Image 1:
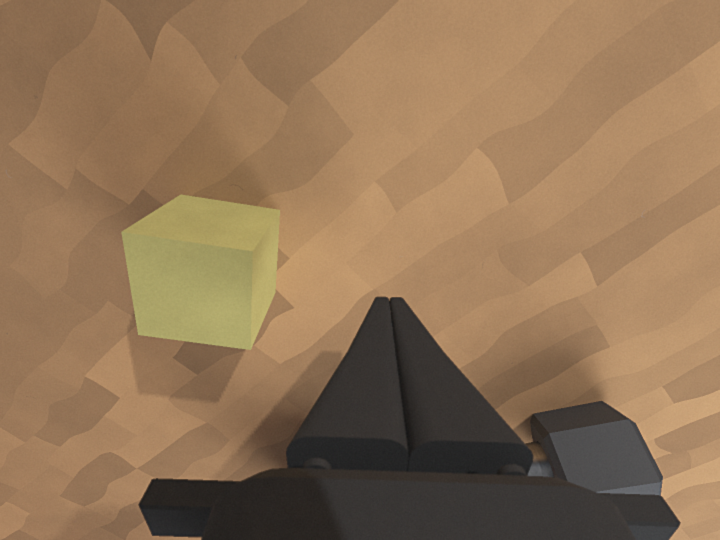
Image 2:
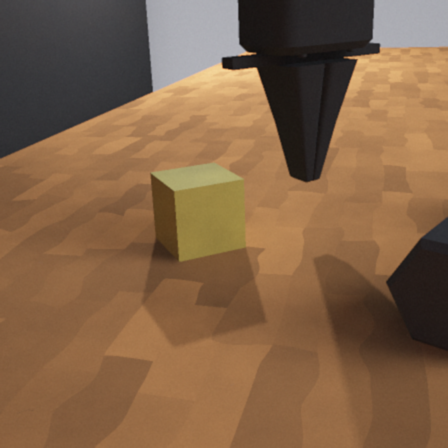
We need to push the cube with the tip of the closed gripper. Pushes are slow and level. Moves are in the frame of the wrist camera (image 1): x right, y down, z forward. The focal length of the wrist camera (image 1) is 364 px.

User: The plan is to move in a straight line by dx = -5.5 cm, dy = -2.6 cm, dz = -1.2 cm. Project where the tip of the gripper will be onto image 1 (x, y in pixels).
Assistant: (229, 243)

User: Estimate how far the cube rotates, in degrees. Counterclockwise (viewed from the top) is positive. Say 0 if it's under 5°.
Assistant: 26
